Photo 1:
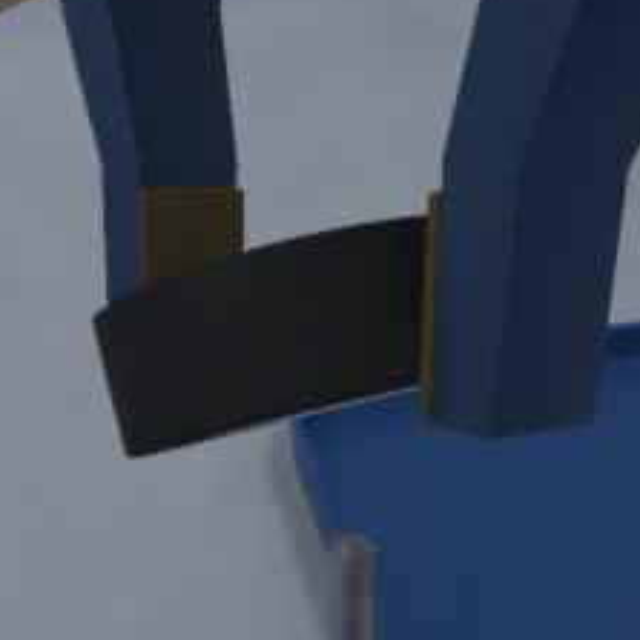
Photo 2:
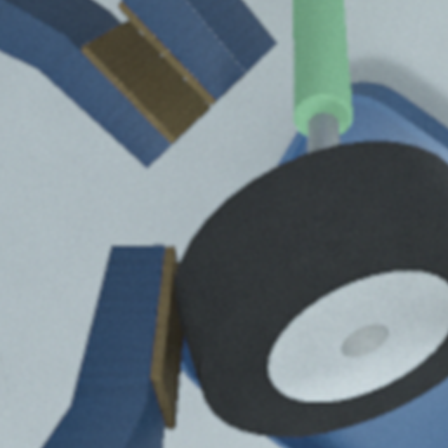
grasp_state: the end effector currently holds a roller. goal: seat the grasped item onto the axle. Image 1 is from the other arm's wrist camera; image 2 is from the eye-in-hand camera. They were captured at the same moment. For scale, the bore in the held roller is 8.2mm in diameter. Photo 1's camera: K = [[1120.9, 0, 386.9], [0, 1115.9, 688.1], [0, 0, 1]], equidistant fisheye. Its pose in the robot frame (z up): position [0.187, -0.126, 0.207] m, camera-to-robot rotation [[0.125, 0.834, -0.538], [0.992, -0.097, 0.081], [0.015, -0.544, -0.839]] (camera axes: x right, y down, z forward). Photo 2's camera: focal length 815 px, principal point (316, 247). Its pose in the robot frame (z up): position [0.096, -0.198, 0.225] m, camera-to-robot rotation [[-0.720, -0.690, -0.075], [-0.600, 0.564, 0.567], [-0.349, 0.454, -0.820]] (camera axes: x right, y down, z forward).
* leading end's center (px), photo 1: (333, 407)
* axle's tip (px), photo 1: (351, 538)
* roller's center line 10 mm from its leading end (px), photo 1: (315, 331)
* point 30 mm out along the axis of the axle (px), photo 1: (353, 314)
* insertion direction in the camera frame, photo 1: [-0.02, 0.89, 0.45]
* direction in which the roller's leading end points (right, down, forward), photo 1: [0.23, 0.94, 0.24]
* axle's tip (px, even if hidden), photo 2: (325, 195)
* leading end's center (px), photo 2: (325, 260)
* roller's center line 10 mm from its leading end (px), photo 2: (347, 303)
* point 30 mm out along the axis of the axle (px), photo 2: (331, 328)
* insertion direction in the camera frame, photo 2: [-0.02, -0.78, 0.63]
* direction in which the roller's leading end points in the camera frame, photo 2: [-0.34, -0.71, 0.62]
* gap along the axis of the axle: 18 mm
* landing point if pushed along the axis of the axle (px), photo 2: (323, 182)
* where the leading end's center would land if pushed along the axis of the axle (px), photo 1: (333, 544)

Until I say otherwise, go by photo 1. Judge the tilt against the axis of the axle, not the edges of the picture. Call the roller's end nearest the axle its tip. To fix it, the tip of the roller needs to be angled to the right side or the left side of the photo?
It needs to be angled to the left side.

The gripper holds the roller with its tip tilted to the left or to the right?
The tip is tilted to the right.

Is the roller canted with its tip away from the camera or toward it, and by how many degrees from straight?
Tip toward the camera, 13°

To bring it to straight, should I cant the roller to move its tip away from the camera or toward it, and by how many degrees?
Tip away from the camera, 13°

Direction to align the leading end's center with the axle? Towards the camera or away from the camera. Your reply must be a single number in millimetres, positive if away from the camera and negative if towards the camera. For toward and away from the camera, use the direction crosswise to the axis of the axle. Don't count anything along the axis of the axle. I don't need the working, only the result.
3

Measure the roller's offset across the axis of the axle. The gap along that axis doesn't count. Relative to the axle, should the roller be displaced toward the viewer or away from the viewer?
Away from the viewer

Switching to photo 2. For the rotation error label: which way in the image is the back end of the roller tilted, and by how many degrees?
Right, 19°

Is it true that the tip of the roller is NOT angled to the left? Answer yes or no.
no
